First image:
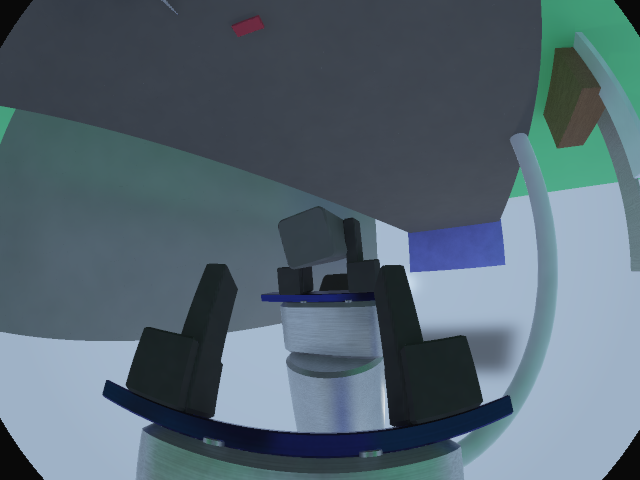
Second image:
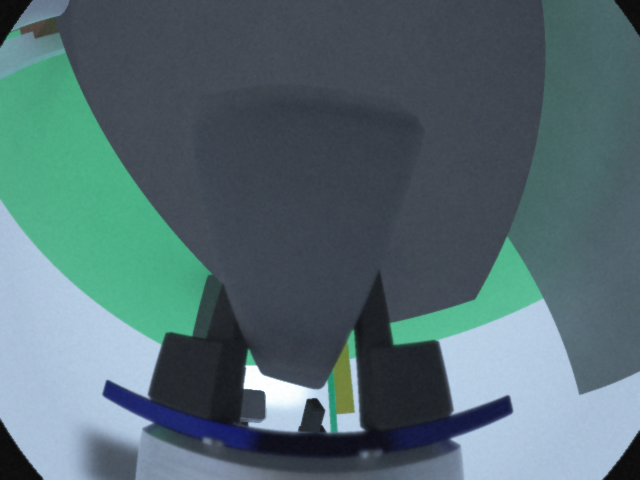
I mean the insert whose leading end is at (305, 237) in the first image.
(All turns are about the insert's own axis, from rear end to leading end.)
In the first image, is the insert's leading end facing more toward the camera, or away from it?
Toward
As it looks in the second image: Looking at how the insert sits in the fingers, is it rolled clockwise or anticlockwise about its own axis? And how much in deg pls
11.3° clockwise
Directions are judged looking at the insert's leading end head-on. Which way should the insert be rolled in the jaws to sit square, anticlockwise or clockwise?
Clockwise
